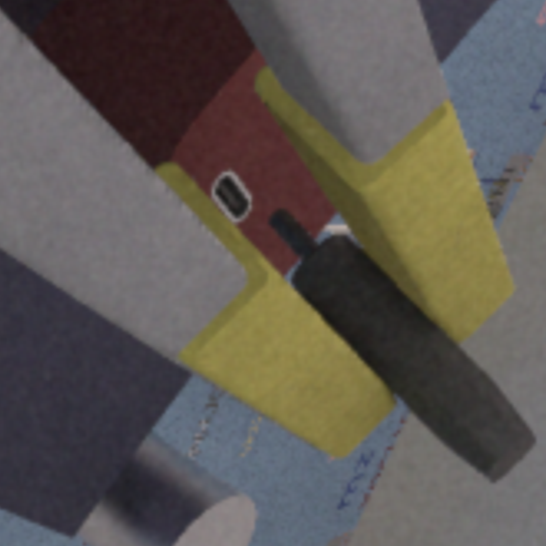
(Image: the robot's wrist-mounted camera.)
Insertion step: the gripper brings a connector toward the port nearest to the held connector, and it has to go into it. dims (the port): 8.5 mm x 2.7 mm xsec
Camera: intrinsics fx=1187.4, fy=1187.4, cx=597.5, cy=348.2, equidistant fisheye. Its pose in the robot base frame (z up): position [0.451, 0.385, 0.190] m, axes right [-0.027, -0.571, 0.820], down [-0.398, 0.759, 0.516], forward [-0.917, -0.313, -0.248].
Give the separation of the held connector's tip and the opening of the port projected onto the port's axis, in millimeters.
9 mm

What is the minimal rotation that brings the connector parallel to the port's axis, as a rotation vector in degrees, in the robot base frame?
[10, 6, 0]

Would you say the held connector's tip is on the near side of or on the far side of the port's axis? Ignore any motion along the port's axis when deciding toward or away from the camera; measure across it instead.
Near side

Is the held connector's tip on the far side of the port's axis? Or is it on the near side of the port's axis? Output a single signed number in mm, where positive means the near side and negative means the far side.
3

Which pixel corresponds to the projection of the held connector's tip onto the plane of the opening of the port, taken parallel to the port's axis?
(224, 185)

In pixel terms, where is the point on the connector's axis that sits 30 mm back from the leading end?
(470, 415)

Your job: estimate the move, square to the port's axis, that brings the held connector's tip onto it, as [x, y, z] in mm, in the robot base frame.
[-2.8, -0.1, 0.0]

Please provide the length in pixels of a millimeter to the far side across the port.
4.7

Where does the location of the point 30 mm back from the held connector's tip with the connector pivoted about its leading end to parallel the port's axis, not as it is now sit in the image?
(501, 368)

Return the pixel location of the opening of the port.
(232, 197)

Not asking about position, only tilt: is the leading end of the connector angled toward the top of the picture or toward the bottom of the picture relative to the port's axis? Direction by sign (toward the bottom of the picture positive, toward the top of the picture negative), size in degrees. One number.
-11

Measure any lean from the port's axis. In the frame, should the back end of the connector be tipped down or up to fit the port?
up

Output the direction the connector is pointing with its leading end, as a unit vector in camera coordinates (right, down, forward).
[-0.71, -0.68, 0.19]

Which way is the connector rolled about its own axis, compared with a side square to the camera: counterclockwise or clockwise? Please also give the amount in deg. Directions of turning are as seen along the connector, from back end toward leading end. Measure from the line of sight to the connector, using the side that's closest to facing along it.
Clockwise, 2°

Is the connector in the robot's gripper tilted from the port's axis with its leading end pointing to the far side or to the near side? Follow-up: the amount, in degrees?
Near side, 4°
